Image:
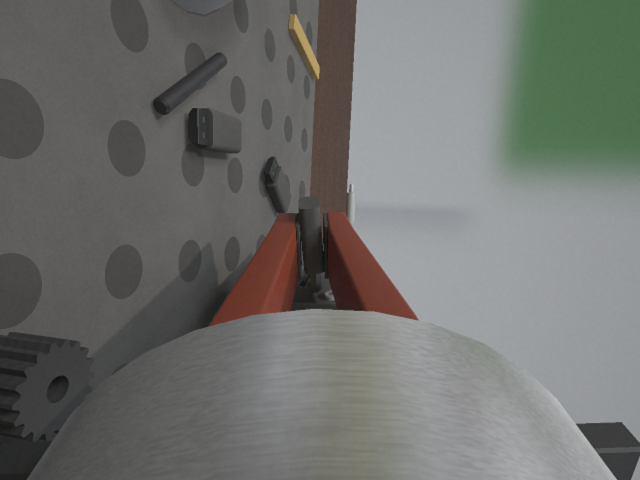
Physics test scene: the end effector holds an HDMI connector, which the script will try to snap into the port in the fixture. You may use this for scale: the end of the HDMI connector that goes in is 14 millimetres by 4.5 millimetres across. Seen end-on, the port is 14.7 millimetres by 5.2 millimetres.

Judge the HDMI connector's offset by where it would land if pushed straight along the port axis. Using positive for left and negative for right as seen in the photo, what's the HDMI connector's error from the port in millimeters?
-3 mm
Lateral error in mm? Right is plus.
3 mm
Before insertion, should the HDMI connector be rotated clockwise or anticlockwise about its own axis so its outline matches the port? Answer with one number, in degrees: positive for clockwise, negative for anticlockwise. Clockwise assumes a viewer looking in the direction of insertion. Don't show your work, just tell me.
16
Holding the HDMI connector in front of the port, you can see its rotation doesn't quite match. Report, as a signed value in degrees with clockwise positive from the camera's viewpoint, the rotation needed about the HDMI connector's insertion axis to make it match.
+16 degrees
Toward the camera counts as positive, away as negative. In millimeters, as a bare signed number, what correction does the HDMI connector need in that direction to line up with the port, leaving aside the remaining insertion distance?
-8
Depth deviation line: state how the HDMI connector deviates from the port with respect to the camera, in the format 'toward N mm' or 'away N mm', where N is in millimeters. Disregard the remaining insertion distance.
toward 8 mm
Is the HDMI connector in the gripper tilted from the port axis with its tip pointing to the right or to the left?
right
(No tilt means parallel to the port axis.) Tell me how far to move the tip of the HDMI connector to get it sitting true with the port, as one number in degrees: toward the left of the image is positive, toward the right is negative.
2°
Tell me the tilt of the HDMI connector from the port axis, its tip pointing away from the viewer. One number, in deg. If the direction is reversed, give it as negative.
0
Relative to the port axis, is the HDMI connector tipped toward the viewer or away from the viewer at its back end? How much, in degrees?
0°
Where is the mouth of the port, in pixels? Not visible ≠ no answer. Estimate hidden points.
(309, 278)
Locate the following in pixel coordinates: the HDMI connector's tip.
(316, 284)
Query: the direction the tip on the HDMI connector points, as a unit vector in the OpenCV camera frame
[0.08, 0.92, 0.38]
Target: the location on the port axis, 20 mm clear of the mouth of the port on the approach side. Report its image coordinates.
(307, 237)
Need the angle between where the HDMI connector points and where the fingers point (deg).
91
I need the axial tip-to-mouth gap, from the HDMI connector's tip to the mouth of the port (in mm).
1
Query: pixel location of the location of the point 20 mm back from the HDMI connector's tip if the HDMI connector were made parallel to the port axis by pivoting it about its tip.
(314, 241)
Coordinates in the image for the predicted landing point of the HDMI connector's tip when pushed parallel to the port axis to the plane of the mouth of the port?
(316, 287)
